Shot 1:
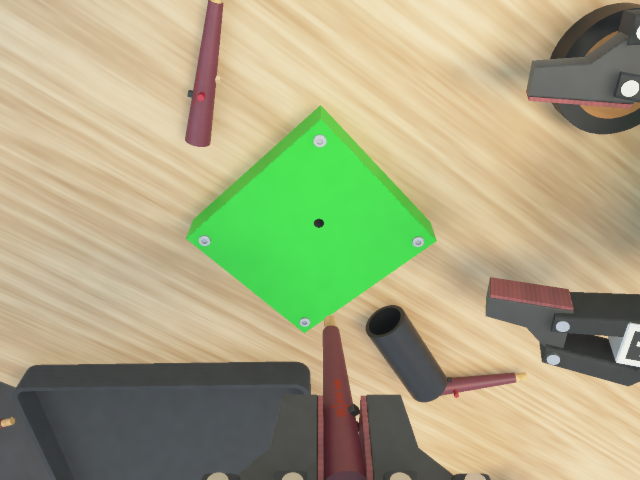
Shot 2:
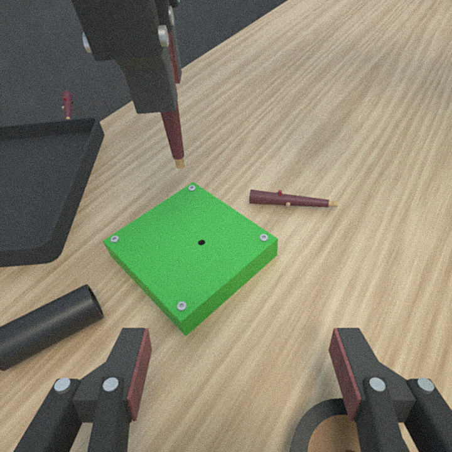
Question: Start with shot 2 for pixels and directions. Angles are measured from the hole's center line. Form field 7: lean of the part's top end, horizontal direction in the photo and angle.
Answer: Right, 2°
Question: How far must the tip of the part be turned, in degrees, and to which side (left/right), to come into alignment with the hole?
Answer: 2 degrees, right
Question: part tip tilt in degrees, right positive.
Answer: -2
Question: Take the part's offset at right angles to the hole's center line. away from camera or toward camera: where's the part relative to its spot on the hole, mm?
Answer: toward camera, 3 mm
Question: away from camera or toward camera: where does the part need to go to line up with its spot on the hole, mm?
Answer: away from camera, 3 mm
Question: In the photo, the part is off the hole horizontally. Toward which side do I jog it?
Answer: The right side
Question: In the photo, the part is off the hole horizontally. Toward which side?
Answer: The left side
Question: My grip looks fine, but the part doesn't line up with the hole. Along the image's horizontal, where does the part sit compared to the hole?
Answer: To the left of it.
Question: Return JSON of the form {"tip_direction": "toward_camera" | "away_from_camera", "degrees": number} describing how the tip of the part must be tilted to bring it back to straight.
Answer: {"tip_direction": "toward_camera", "degrees": 3}
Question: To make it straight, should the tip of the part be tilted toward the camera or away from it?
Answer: The tip should be tilted 3° toward the camera.
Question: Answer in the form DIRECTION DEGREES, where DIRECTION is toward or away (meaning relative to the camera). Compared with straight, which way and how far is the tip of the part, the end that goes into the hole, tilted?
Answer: away 3
